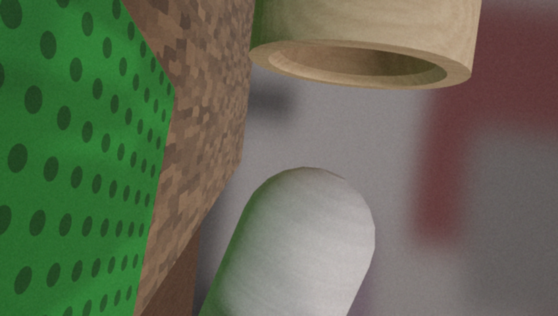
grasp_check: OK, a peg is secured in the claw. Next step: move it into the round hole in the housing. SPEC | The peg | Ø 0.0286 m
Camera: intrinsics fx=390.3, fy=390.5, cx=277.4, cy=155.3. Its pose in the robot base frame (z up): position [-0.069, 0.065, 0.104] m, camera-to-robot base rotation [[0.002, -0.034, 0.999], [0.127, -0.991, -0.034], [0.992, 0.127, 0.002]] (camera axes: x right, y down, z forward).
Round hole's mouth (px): [354, 70]
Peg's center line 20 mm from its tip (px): [294, 258]
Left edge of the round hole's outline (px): [279, 63]
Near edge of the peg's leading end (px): [332, 175]
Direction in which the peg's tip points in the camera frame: [0.39, -0.91, -0.11]
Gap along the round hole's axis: 20.9 mm
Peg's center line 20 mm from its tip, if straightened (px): [320, 268]
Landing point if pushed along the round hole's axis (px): [346, 73]
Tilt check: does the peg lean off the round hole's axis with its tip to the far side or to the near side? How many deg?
2 deg to the near side
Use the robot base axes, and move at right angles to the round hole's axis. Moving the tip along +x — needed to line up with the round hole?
No
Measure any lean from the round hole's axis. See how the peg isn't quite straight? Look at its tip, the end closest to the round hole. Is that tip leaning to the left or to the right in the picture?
Right
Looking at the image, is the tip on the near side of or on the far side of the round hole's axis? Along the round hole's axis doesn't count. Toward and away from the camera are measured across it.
Far side
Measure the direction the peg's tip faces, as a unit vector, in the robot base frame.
[-0.07, 0.96, 0.27]
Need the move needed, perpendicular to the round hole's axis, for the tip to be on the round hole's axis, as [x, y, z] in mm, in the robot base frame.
[-4.2, 0.0, 0.7]
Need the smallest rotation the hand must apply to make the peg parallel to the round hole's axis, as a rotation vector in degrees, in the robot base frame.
[-16, 0, -4]
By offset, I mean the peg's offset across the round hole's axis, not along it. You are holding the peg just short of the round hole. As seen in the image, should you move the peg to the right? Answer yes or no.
Yes
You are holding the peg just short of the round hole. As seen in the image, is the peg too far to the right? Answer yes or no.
No
